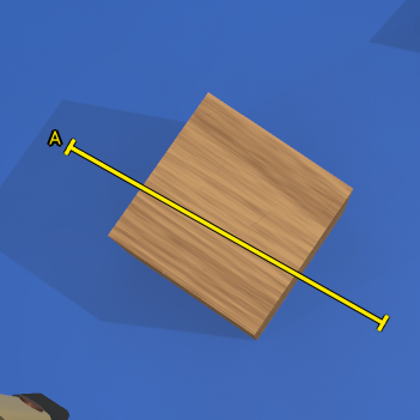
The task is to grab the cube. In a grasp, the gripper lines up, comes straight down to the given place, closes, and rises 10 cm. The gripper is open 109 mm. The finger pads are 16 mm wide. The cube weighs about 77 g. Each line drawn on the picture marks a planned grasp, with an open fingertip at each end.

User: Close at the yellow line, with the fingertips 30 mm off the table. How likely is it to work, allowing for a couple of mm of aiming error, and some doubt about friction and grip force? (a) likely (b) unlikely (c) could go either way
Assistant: a
